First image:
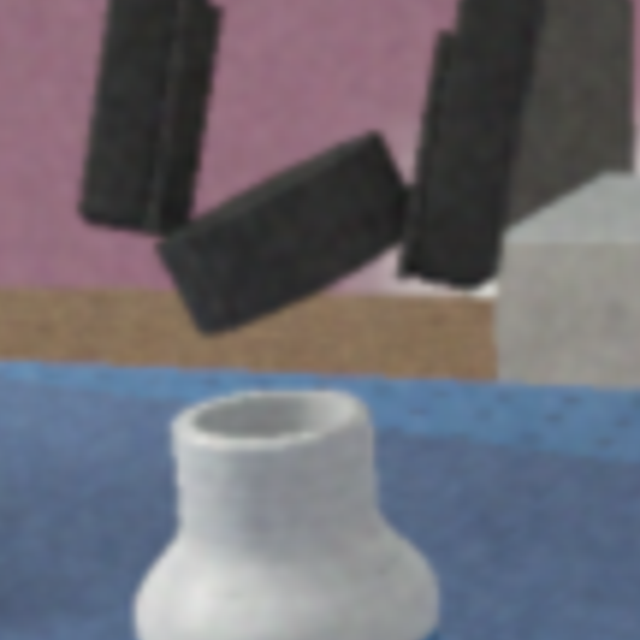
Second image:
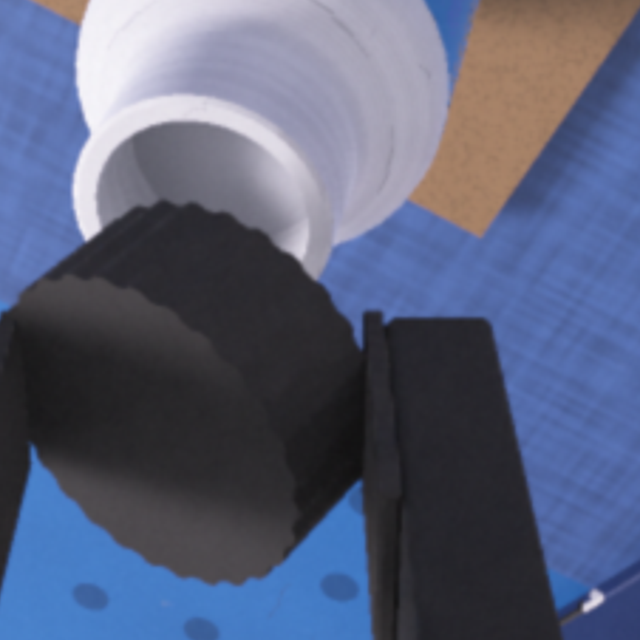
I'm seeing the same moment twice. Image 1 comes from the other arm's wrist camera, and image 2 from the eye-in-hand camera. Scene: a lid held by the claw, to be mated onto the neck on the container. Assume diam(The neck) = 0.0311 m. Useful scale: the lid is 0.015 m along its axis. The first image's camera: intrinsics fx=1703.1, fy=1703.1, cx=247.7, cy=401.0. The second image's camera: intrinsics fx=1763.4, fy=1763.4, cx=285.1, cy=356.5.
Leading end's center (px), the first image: [311, 277]
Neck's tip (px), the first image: [271, 414]
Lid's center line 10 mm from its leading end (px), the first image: [281, 218]
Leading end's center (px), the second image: [229, 357]
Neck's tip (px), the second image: [201, 216]
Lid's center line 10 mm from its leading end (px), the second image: [172, 409]
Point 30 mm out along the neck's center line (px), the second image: [130, 371]
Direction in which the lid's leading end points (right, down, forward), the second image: [0.56, -0.53, 0.63]
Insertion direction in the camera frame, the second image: [0.21, -0.59, 0.78]
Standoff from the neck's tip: 22 mm
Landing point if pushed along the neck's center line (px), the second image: [273, 243]
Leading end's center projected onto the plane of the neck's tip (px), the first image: [321, 419]
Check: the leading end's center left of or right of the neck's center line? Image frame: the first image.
Right
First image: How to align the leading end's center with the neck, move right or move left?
Left
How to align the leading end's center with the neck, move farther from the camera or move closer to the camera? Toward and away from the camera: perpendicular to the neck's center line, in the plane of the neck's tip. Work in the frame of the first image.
Farther
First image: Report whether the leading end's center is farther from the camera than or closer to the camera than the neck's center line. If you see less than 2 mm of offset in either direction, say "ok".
Closer
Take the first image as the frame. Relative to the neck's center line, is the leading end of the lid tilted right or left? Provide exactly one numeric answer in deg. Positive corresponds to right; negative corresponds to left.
22
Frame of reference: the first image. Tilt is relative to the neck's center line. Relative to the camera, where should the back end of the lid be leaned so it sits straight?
Toward the camera
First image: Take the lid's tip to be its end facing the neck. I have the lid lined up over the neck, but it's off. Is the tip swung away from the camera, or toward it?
Toward the camera.
